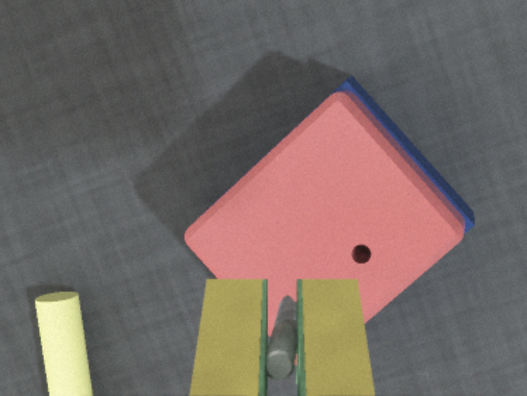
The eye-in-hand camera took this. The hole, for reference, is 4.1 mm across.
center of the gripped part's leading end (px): (290, 305)
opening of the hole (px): (361, 254)
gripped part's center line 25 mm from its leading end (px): (286, 330)
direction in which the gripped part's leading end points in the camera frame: [0.03, -0.17, 0.98]

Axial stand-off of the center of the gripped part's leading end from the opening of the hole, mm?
Unclear from nearly end-on: probably 57 to 85 mm. A side view would settle it.
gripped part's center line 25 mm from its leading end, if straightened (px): (264, 338)
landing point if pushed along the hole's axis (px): (335, 251)

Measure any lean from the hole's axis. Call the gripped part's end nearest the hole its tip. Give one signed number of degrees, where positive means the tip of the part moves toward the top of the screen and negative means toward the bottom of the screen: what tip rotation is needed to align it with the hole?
3

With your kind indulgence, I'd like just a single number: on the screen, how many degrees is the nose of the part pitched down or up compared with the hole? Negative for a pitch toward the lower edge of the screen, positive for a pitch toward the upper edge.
-3°

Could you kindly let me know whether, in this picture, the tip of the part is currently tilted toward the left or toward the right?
The tip is tilted toward the left.

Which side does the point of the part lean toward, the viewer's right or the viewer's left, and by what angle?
The viewer's left, 7°

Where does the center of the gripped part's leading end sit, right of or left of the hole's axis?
left

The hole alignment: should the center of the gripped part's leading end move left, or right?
right
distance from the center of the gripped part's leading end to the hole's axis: 5 mm
